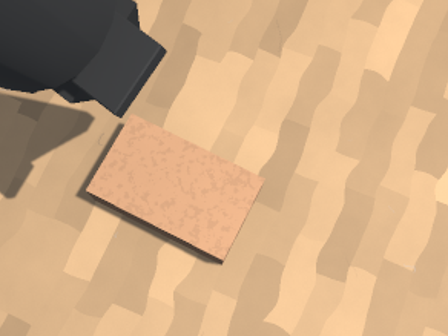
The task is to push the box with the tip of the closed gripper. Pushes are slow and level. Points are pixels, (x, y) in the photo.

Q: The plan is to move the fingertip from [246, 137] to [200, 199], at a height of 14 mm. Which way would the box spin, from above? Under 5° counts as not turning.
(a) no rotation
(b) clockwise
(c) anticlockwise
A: b
